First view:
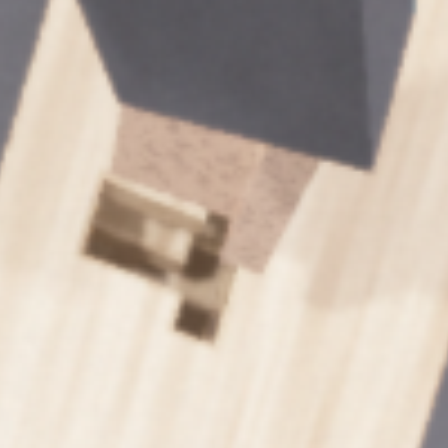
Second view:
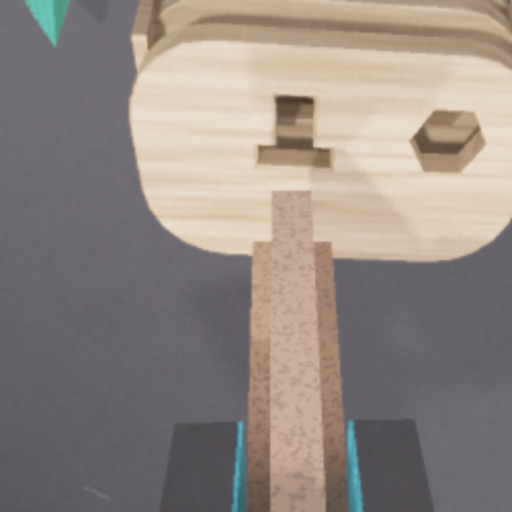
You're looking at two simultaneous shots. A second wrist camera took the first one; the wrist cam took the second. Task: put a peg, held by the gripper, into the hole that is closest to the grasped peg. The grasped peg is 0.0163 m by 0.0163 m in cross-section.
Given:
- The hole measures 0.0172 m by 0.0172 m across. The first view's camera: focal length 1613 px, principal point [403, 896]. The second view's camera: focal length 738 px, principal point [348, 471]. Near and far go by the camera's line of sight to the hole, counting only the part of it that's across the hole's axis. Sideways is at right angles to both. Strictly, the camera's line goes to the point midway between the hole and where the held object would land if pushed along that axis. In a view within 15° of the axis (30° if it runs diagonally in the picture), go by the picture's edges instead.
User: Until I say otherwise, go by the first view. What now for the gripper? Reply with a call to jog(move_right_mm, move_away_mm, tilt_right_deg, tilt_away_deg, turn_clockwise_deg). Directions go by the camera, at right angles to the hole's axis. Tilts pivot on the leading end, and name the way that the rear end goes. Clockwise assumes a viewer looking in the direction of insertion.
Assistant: jog(-0.4, 0.2, 2, -1, 2)
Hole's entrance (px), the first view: [166, 244]
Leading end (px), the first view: [202, 164]
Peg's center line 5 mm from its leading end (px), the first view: [208, 146]
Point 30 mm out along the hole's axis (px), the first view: [199, 162]
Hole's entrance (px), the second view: [294, 134]
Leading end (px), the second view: [292, 225]
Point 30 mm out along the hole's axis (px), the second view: [293, 223]
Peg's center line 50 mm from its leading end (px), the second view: [296, 419]
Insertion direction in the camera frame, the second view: [-0.03, -0.84, 0.53]
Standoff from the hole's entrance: 3.03 cm
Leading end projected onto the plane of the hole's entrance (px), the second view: [293, 136]
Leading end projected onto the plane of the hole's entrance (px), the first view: [168, 247]
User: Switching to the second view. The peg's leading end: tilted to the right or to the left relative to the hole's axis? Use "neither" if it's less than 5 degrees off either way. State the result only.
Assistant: neither
